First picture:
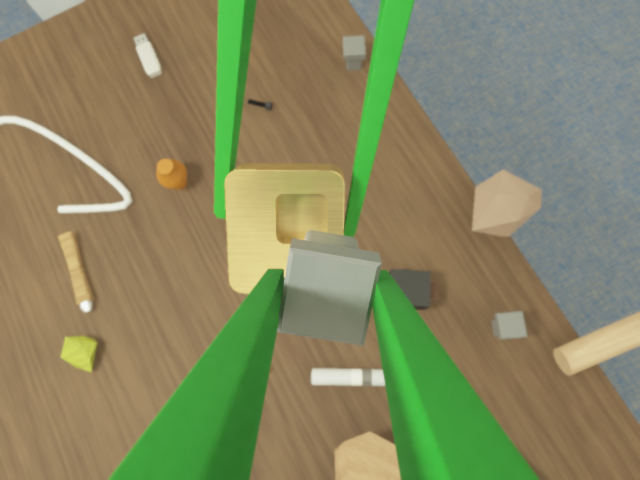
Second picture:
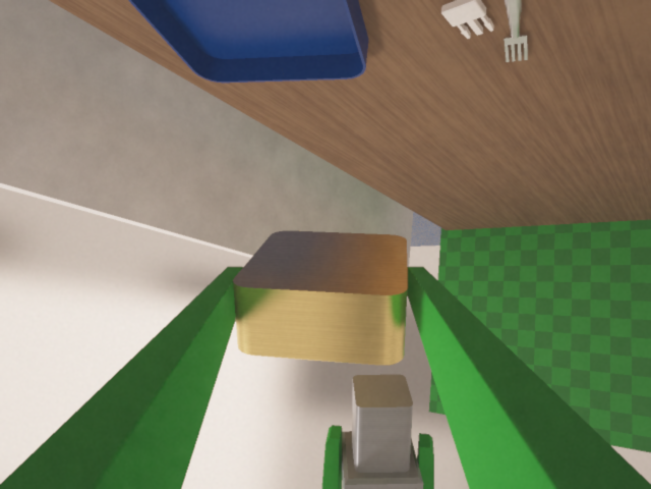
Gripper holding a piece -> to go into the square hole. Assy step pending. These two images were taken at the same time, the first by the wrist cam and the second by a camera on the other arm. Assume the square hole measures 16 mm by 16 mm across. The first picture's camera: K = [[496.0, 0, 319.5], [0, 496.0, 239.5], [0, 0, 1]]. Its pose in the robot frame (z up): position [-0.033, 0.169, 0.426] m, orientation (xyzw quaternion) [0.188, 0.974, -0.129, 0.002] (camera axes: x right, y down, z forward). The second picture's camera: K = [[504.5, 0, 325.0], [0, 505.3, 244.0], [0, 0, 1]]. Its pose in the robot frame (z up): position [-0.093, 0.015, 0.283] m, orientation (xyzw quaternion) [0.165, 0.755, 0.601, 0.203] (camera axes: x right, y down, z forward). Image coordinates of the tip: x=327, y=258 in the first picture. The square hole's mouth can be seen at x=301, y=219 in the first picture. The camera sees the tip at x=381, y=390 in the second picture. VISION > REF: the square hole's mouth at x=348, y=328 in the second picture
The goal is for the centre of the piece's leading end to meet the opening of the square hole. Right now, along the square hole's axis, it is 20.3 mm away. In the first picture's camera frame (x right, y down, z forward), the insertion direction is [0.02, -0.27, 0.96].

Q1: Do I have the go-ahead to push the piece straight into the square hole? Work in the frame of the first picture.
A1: Not yet. Turn the piece 9° counterclockwise, as seen from its rear end. Move the piece 8.3 mm left and 6.1 mm up in the image. Then slide it straight in.
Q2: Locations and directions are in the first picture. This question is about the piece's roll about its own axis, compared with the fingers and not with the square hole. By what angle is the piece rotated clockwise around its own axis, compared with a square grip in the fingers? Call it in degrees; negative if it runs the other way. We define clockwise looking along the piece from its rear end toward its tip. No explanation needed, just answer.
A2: 9
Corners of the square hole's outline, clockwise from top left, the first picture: x=275, y=193, x=327, y=194, x=327, y=244, x=276, y=243
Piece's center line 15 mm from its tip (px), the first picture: x=327, y=277
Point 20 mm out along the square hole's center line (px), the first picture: x=297, y=236
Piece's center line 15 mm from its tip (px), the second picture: x=380, y=438
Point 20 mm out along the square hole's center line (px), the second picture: x=347, y=400
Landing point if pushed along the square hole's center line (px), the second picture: x=384, y=319
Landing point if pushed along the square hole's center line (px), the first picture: x=328, y=238
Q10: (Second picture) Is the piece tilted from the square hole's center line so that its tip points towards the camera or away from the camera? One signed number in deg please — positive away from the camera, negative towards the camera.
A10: 0
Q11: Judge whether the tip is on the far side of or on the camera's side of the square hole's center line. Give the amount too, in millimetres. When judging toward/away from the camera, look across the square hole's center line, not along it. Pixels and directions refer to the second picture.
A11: 5.6 mm to the far side
